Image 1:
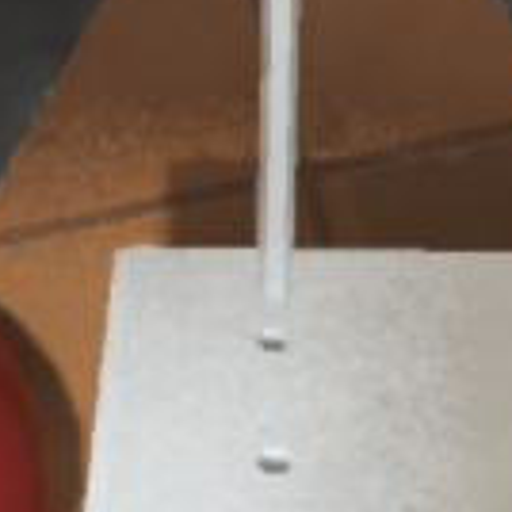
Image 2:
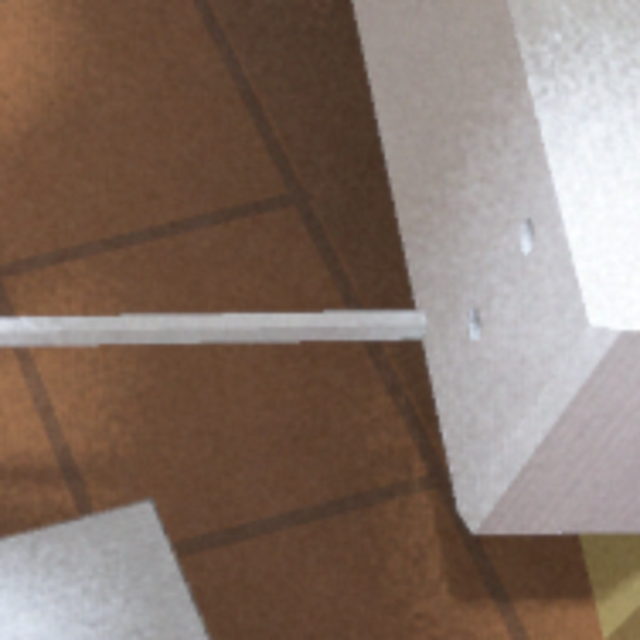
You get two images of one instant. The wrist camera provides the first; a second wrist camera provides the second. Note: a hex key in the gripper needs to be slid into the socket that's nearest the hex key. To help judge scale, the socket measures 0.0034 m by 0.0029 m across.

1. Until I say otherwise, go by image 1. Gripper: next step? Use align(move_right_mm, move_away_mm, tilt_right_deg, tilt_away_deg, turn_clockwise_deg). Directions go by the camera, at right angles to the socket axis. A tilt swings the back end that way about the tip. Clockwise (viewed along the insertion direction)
align(0.0, 0.0, 0, 0, 0)
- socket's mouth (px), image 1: (273, 340)
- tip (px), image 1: (274, 292)
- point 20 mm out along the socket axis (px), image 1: (277, 134)
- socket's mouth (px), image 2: (474, 324)
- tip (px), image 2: (422, 324)
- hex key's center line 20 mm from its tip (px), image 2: (205, 328)
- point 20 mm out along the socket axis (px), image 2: (257, 327)
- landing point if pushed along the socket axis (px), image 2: (474, 324)
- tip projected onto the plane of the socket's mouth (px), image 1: (273, 340)
